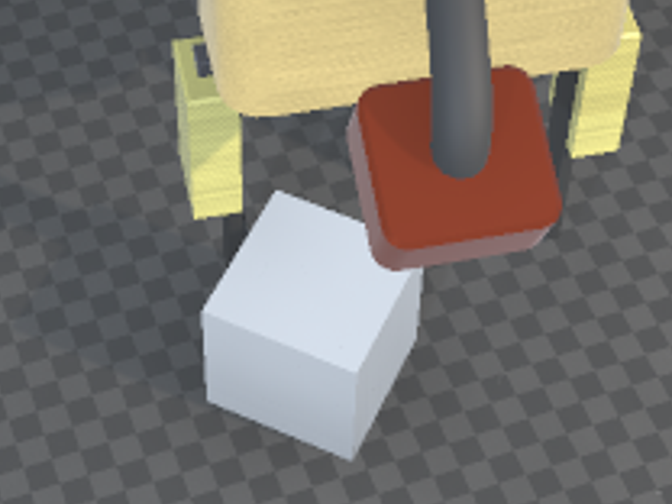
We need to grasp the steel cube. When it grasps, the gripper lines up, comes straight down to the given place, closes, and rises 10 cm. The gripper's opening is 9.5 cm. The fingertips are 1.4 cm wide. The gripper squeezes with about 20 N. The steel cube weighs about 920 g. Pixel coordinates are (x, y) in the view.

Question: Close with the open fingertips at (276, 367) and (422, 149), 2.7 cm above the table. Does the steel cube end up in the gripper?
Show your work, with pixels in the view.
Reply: Way in: a finger hits the steel cube at (295, 337).
Answer: No.
